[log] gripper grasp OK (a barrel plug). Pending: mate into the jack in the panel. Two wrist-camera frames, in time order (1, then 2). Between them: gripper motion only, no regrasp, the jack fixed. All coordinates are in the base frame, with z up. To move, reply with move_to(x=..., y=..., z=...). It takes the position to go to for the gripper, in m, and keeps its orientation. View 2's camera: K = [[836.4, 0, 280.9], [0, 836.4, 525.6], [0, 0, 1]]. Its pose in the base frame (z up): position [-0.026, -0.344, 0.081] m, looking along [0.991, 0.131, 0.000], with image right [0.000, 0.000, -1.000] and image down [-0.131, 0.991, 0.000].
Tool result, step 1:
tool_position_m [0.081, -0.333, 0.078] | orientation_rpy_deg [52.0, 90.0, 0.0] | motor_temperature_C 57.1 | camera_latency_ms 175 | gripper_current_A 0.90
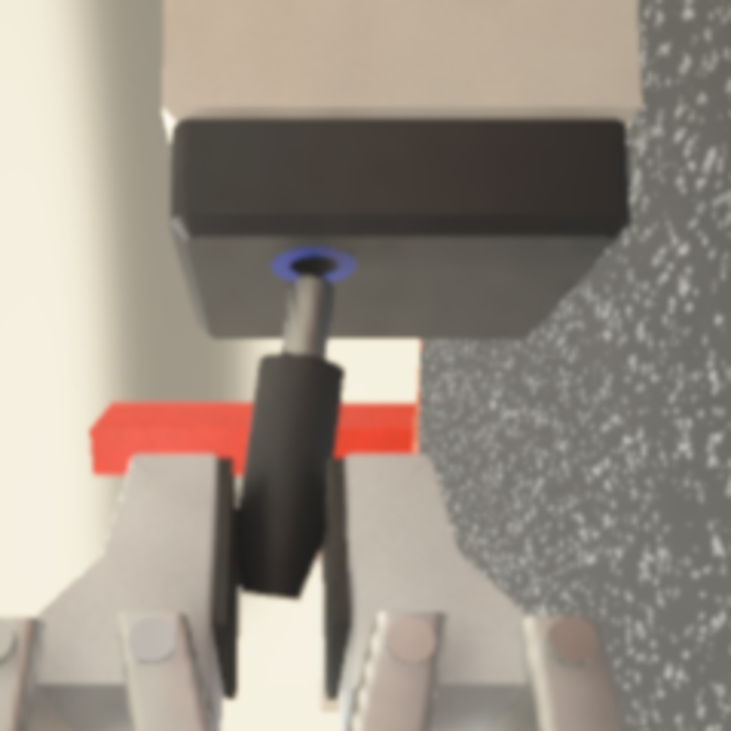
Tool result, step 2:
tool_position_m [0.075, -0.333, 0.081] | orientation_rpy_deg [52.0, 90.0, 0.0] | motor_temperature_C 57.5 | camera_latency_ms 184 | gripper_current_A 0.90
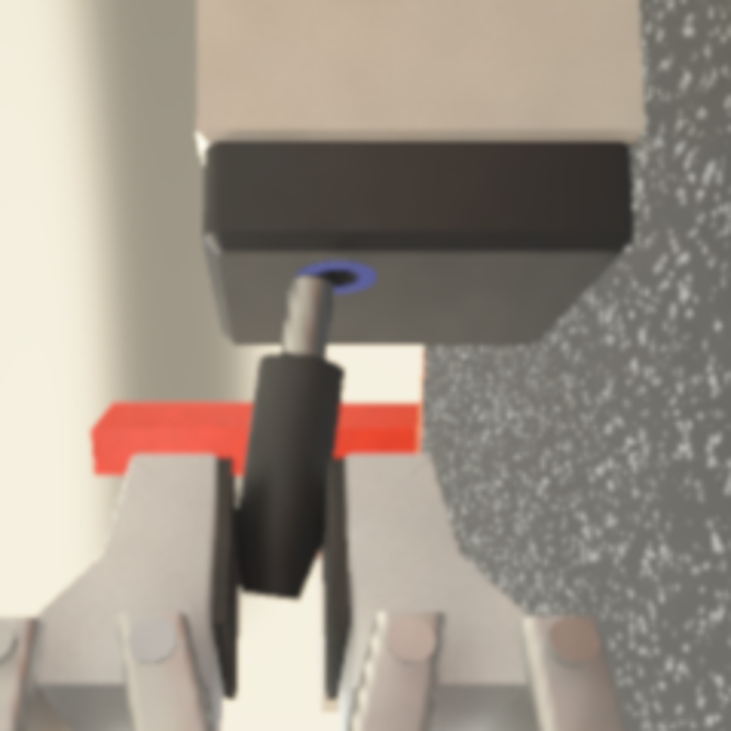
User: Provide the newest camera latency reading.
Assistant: 184 ms
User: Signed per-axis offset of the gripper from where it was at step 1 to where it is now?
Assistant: [-0.006, 0.000, 0.003]
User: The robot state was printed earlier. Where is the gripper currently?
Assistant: [0.075, -0.333, 0.081]
